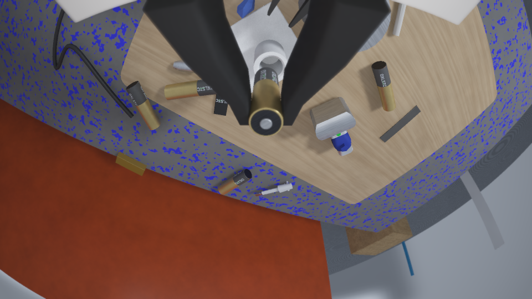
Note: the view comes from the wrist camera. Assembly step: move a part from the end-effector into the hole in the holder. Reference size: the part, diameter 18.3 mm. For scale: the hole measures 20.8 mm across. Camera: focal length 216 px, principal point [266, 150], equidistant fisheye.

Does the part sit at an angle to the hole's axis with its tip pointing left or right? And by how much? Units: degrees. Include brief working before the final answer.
Tip at [266, 77]
50 mm back along its center line: [266, 109]
If it were straight, that would be at [268, 114]
The difference has a component of 1.7 px left
At about 1.7 px/mm, that's 1.7 / 1.7 = 1.0 mm
Its back end leans asin(1.0 / 50) = 1° that way, so its tip points right
Final answer: right, 1°

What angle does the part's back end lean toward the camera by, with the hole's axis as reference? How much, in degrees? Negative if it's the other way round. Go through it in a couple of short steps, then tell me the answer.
If it were straight, the part would be seen about 26° from end-on
It's seen about 21° from end-on
Its back end leans 26 - 21 = 5° toward the camera, so its tip points away from the camera
Final answer: 5

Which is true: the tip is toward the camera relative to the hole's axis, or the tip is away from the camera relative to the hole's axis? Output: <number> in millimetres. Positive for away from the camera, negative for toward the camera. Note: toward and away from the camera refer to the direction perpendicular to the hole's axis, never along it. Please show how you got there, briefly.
Tip at [266, 77], hole at [271, 68]
Gap along the axis ≈ 21.5 mm
Pushed straight in, it lands at [265, 67]
Its miss has a component of 1.0 px toward the camera
Scale that way ≈ 1.04 px/mm
Offset = 1.0 / 1.04 = 1.0 mm
Final answer: -1.0

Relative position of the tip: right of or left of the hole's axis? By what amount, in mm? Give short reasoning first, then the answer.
Tip at [266, 77], hole at [271, 68]
Gap along the axis ≈ 21.5 mm
Pushed straight in, it lands at [265, 67]
Its miss has a component of 5.4 px left
Scale that way ≈ 1.15 px/mm
Offset = 5.4 / 1.15 = 4.7 mm
Final answer: left, 4.7 mm
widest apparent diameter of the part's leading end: 23 px
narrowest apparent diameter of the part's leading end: 21 px
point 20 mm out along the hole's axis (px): [272, 77]
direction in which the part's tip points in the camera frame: [0.00, -0.65, 0.76]
